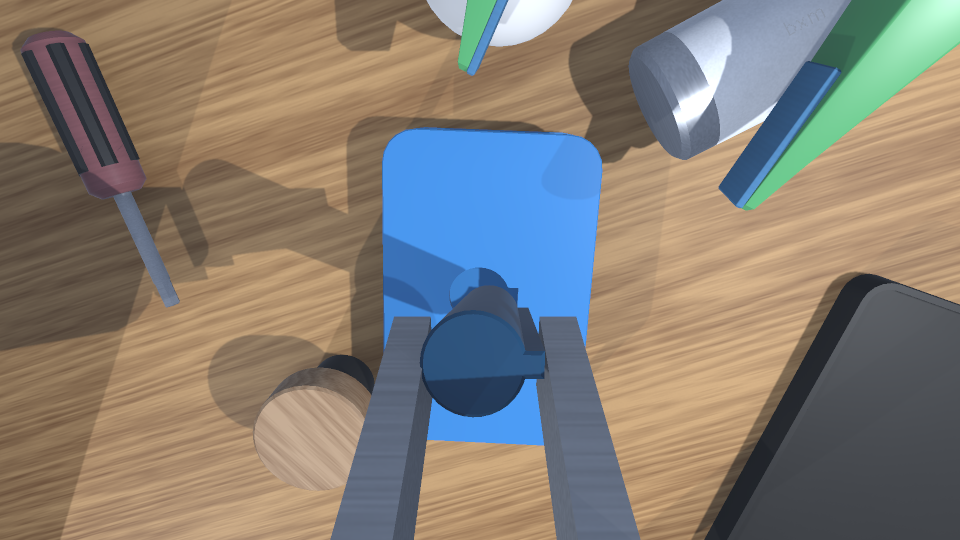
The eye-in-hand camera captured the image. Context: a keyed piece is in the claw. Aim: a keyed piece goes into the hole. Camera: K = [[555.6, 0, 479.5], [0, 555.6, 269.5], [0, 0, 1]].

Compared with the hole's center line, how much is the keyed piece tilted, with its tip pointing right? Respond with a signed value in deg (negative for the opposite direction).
+2
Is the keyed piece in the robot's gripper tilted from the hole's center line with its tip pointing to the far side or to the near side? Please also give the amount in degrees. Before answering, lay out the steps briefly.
If it were straight, the keyed piece would be seen about 20° from end-on
It's seen about 6° from end-on
Its tail end leans 20 - 6 = 14° to the near side, so its tip points to the far side
Answer: 14° to the far side
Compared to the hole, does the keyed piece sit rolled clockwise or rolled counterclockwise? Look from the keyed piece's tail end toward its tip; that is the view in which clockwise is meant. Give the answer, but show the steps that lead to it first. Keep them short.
Across its tip, its midline runs from [457, 314] to [521, 315]
Matched to the hole, that would run from [457, 312] to [521, 316]
So it's rolled about 2° counterclockwise
Answer: Counterclockwise
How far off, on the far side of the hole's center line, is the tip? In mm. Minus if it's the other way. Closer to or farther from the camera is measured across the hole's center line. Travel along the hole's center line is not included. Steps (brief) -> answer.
Tip at [489, 314], hole at [479, 296]
Gap along the axis ≈ 21.3 mm
Pushed straight in, it lands at [489, 294]
Its miss has a component of 3.1 px to the near side
Scale that way ≈ 2.67 px/mm
Offset = 3.1 / 2.67 = 1.2 mm
Answer: -1.2
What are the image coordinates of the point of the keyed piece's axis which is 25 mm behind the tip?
[485, 324]
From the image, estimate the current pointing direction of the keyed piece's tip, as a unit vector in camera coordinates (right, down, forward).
[0.05, -0.03, 1.00]
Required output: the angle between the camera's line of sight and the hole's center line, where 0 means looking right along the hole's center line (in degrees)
18
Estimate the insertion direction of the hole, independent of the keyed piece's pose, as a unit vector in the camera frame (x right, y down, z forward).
[0.03, -0.27, 0.96]
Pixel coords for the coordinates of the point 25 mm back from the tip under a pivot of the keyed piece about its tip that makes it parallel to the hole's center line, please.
[488, 345]
